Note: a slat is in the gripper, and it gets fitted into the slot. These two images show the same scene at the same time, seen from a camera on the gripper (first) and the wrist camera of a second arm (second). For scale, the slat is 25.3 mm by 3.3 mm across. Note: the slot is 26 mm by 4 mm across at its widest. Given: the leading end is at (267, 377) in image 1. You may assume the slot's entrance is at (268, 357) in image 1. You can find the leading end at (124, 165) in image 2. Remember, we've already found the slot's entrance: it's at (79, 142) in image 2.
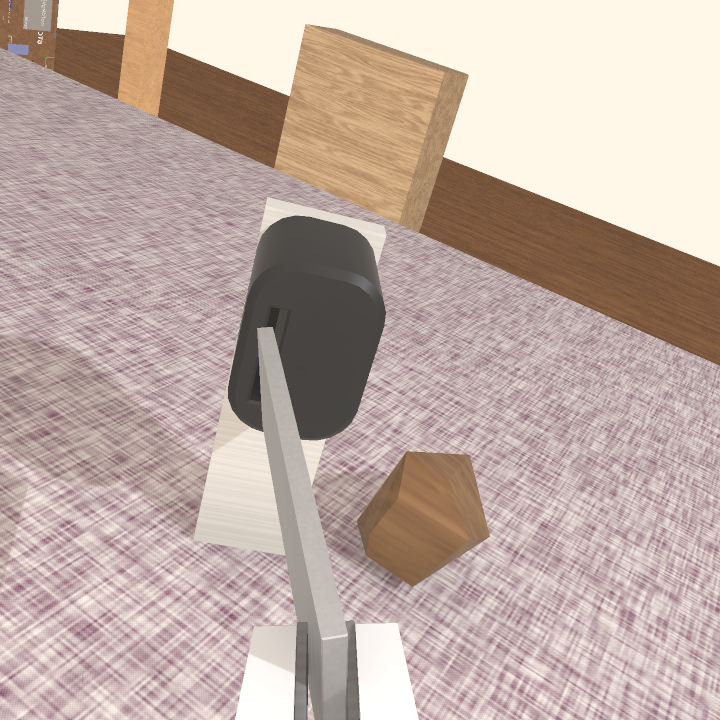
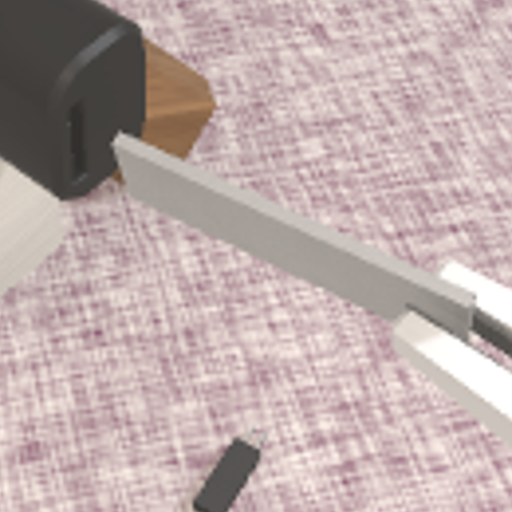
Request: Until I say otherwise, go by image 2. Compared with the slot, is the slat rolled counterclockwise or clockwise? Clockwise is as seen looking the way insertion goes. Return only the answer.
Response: counterclockwise
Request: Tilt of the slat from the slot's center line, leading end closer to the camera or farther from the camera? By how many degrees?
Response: closer, 4°
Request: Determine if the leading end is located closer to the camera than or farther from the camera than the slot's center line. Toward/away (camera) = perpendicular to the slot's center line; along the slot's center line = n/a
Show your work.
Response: Image 2: leading end at (124, 165), slot at (79, 142)
Image 1: leading end at (267, 377), slot at (268, 357)
Let g be the gap along the axis, d the offset away from image 2's camera, and s the offset downward in image 2
s ≈ -1.5 mm
In image 2 it looks 11.4 mm out along the axis: 0.88 g + 0.48 d = 11.4
In image 1 it looks 4.4 mm out along the axis: 0.47 g + 0.79 d + 0.39 s = 4.4
Solving: g = 14.1 mm, d = -2.1 mm
Answer: closer
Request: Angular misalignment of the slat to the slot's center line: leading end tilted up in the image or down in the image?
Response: down
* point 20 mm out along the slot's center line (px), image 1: (263, 401)
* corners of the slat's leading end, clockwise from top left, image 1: (257, 327), (272, 326), (276, 423), (262, 425)
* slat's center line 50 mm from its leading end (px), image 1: (298, 530)
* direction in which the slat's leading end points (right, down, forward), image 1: [-0.21, -0.49, 0.84]
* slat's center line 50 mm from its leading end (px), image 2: (322, 257)
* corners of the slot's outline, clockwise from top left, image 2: (71, 109), (83, 99), (87, 174), (75, 183)
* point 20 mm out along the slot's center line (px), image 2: (143, 185)
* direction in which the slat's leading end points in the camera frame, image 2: [-0.82, -0.38, 0.44]
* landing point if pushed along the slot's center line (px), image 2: (78, 134)
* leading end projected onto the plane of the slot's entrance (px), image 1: (270, 348)
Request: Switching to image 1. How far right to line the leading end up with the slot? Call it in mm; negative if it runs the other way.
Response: -0.3
